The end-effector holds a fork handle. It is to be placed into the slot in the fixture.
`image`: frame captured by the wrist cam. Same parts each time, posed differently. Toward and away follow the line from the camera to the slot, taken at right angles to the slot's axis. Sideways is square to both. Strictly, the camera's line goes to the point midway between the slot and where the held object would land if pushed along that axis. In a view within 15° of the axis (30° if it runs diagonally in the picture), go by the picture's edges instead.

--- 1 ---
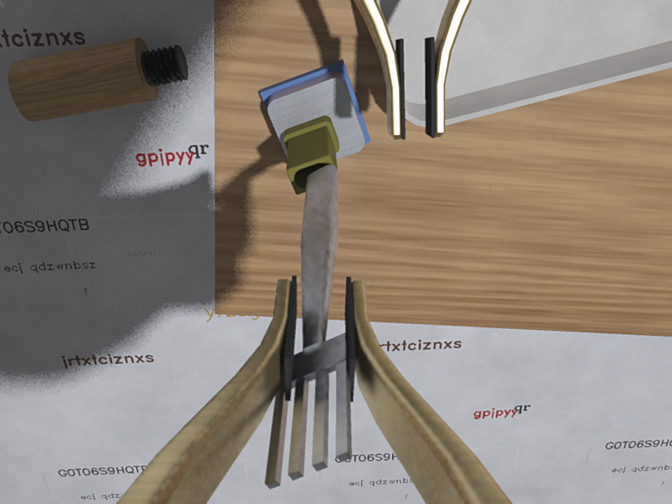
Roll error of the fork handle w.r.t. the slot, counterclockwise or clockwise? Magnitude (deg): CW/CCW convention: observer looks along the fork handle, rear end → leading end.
9° counterclockwise

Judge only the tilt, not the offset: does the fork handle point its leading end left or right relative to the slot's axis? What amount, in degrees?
3° right

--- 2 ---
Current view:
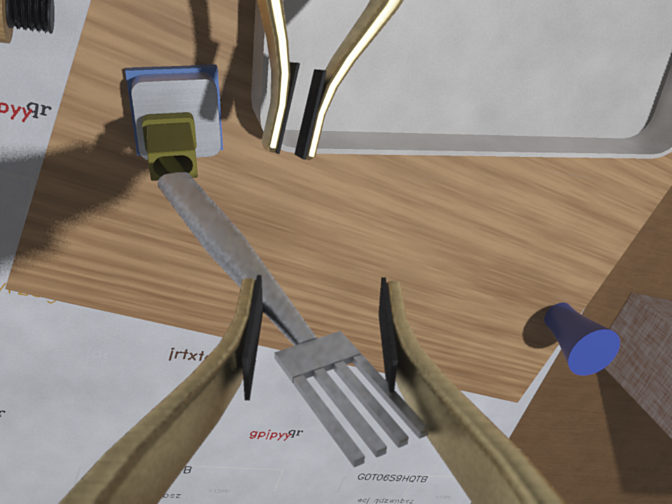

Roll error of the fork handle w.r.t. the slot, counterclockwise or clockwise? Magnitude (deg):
0°

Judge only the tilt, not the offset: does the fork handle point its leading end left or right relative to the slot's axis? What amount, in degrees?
15° left

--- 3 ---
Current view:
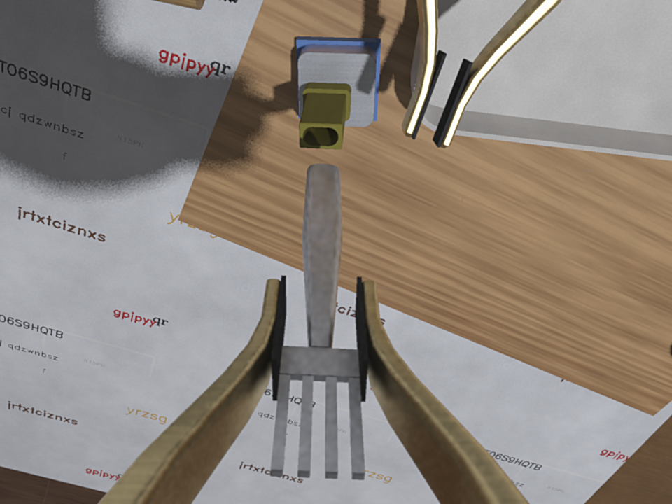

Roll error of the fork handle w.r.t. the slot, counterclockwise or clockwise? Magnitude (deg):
3° clockwise

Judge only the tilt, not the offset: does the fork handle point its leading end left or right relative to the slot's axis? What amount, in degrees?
3° left

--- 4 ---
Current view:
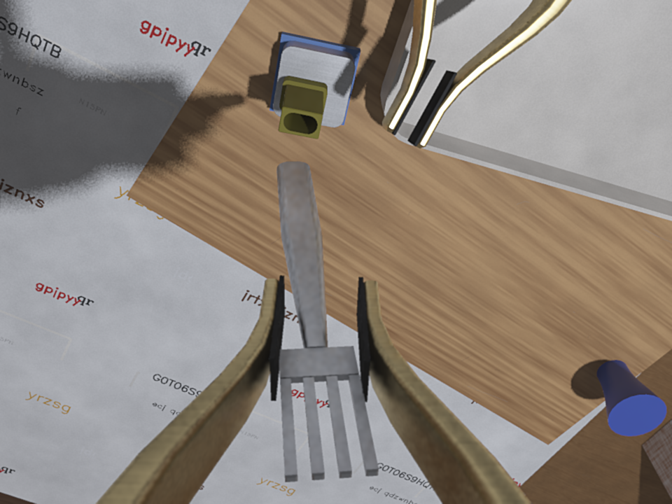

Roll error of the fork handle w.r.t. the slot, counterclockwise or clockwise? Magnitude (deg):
10° counterclockwise

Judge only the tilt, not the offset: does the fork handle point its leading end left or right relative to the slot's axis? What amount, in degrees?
6° left

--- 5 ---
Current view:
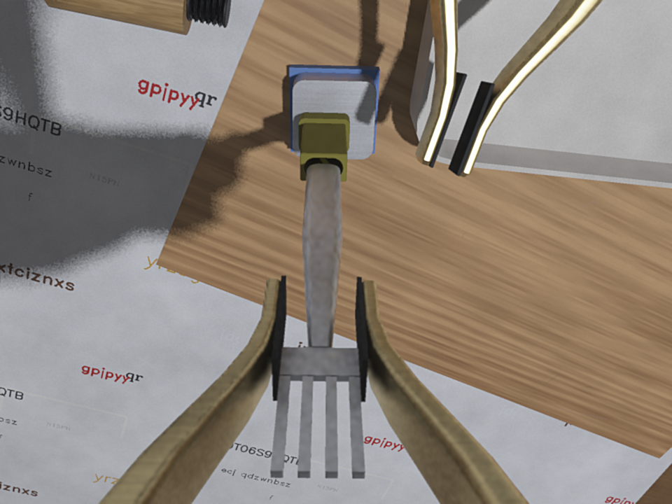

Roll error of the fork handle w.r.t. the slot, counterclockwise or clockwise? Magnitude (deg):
0°

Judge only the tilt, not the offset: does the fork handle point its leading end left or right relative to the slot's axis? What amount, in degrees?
0°

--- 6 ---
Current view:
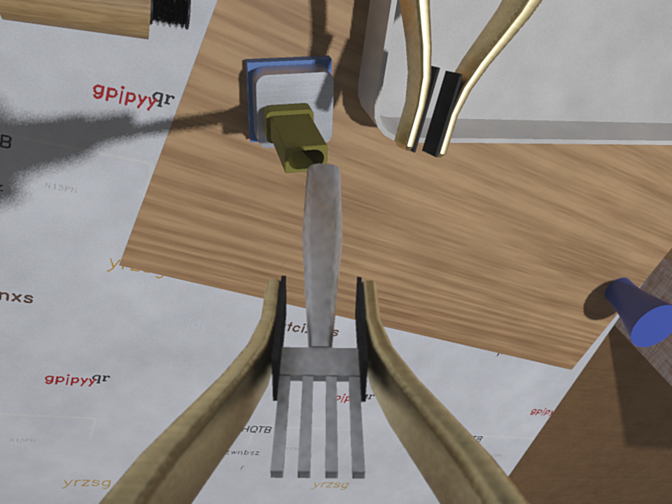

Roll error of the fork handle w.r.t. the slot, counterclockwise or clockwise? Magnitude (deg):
0°

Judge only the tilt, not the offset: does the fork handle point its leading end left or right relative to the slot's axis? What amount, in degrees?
11° right
